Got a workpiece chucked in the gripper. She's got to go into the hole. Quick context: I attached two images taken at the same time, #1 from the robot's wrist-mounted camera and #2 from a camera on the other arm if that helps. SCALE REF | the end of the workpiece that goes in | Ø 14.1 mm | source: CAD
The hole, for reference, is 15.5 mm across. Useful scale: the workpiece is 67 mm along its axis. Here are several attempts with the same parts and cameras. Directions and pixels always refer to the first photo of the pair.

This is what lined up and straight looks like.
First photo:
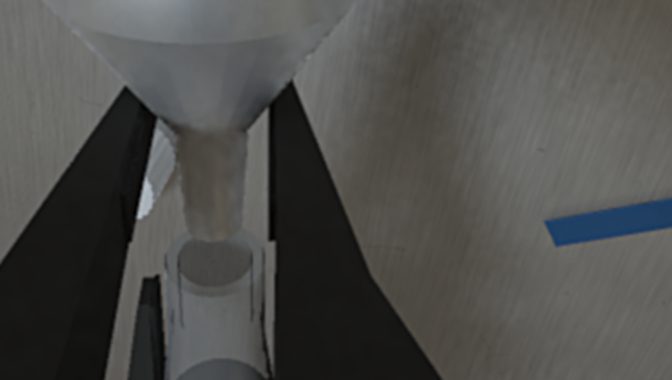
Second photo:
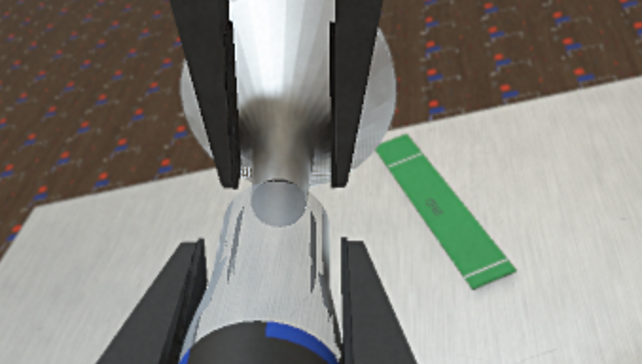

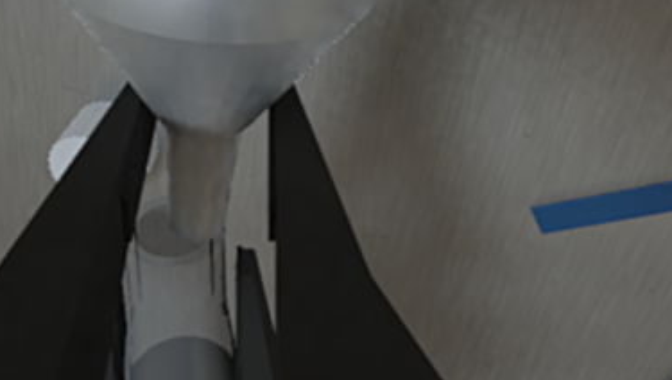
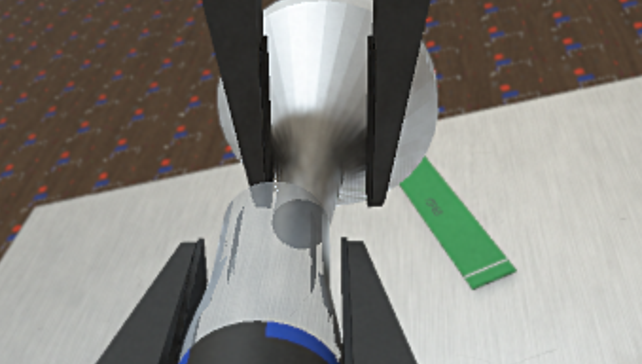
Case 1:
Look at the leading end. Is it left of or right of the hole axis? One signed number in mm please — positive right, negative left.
+5

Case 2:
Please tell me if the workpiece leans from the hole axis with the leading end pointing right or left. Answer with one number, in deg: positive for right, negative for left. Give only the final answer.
-5
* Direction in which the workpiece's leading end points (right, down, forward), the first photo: [-0.12, 0.88, 0.45]

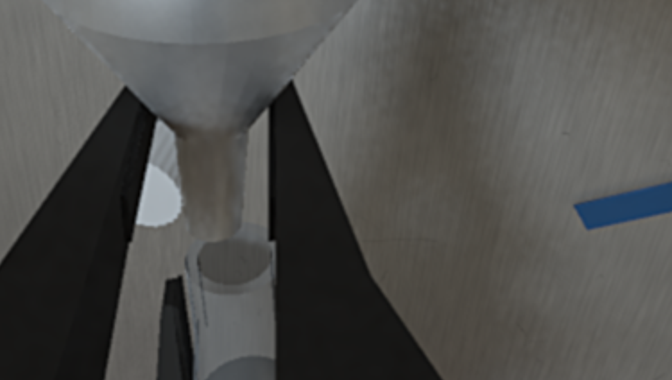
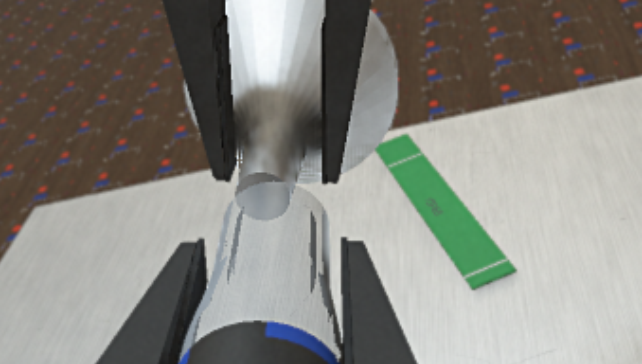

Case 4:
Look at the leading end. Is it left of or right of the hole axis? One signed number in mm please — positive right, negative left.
-3

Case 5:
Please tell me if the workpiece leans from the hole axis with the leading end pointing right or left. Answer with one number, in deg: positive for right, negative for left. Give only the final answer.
-4
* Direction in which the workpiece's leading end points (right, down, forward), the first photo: [-0.03, 0.88, 0.47]
